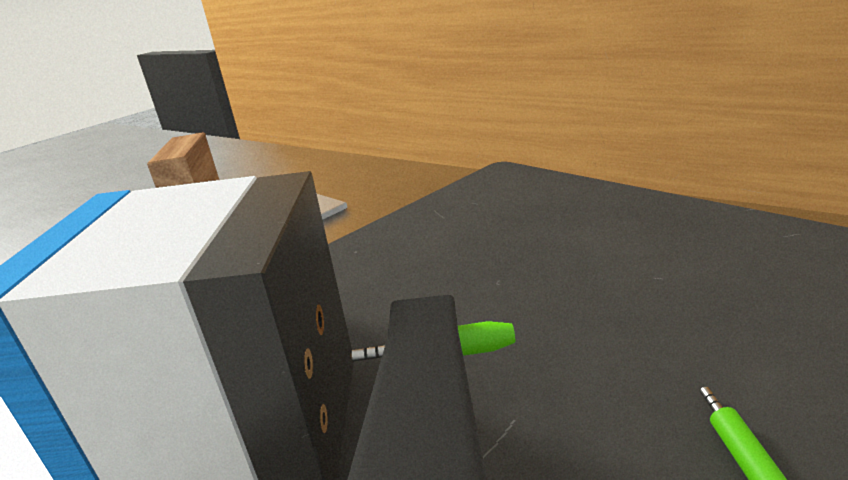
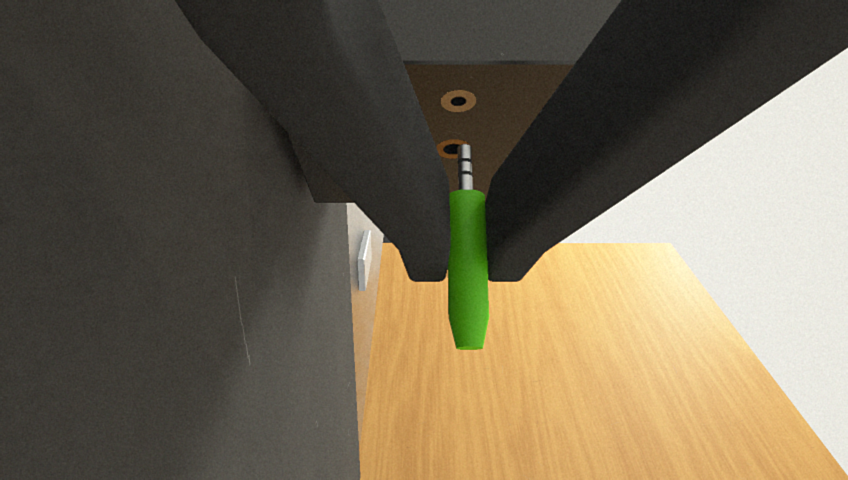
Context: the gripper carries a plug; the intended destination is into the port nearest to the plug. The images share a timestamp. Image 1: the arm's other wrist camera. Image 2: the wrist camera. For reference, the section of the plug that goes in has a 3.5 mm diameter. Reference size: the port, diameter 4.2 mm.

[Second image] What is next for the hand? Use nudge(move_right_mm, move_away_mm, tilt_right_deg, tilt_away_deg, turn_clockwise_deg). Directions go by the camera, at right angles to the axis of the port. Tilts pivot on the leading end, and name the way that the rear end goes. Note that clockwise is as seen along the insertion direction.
nudge(-1.1, -0.1, 1, -3, 0)
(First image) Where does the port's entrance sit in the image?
[308, 363]
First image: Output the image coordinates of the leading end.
[351, 356]
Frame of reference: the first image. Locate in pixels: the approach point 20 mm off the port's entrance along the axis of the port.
[371, 356]
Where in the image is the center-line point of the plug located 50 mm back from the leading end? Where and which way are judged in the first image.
[510, 333]
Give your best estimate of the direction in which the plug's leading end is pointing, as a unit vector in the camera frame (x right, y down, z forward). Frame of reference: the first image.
[-0.99, 0.14, -0.01]
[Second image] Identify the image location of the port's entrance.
[458, 101]
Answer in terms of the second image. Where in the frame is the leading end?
[464, 146]
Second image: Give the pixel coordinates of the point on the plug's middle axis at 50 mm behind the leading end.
[469, 345]
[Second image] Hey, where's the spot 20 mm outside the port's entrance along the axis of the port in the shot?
[460, 168]
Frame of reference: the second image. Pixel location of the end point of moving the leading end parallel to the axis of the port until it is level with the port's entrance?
[462, 101]
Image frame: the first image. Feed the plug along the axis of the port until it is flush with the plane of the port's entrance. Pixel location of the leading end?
[307, 360]
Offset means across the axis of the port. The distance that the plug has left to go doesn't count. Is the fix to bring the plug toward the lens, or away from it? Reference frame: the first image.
Away from the lens, 0.7 mm.
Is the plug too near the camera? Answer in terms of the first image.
Yes
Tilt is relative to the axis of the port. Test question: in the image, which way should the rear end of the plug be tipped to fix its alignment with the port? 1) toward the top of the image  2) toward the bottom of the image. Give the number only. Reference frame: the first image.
2
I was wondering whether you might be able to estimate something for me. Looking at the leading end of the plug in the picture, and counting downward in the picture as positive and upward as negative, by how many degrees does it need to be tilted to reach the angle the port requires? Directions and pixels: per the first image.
-2°
